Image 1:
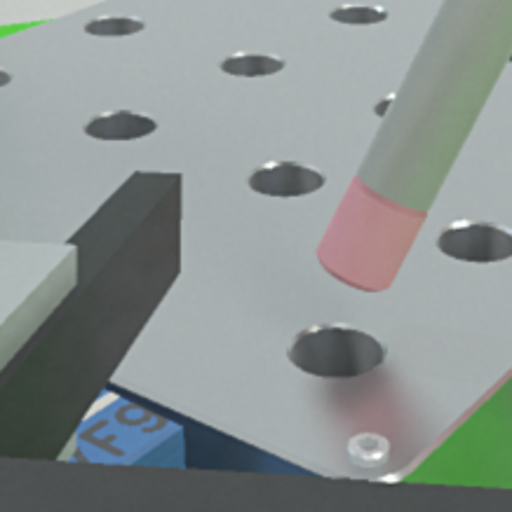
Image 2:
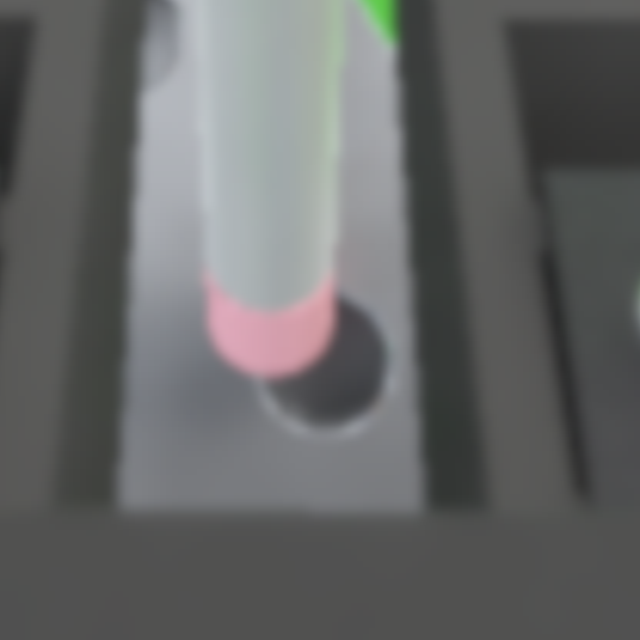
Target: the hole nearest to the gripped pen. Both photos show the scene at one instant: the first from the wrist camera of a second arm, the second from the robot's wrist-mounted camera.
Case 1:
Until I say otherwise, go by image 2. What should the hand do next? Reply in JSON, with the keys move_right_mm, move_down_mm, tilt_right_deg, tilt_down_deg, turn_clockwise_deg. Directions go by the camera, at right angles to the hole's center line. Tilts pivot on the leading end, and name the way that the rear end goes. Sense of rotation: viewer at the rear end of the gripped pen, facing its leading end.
{"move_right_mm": 4.8, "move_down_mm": 3.7, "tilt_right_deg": -2, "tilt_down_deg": 27, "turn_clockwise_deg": 0}
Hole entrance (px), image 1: (336, 349)
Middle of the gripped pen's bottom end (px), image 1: (350, 274)
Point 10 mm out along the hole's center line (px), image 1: (337, 283)
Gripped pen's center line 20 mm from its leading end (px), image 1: (417, 143)
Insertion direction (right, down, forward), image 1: [-0.03, 0.92, 0.39]
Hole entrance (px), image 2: (324, 362)
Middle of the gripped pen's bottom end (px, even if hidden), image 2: (270, 321)
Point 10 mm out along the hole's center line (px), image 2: (323, 365)
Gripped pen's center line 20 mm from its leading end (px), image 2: (269, 215)
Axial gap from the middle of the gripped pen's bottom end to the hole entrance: 0.0080 m
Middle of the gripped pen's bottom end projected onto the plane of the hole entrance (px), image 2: (272, 320)
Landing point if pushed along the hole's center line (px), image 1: (349, 325)
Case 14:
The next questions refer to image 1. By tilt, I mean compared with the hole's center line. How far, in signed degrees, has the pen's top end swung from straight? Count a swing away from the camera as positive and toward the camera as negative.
+9°
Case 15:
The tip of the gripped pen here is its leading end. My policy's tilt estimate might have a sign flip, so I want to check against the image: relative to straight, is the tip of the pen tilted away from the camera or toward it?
The tip is tilted toward the camera.
